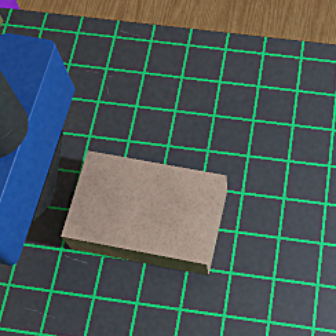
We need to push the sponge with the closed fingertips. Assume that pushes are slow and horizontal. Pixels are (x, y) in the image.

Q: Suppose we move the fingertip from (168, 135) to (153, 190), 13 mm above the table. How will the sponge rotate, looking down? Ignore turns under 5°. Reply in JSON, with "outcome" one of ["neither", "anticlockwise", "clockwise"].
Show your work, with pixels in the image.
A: In the image, it goes mostly down.
The center of mass is at (147, 212).
The push's line passes through the center of mass.
Pushing down, through the center of mass, slides it with almost no turn.
Answer: {"outcome": "neither"}
